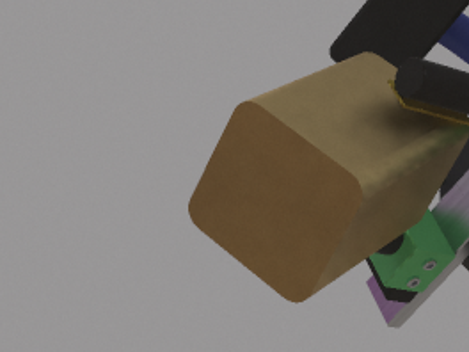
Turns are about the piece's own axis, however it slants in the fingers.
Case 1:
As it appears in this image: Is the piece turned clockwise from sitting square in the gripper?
No
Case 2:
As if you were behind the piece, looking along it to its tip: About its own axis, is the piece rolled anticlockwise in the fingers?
No
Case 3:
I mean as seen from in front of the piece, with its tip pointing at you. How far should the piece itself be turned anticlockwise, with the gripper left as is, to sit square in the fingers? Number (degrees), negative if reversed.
-10
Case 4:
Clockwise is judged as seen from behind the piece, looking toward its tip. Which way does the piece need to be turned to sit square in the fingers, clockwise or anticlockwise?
Anticlockwise
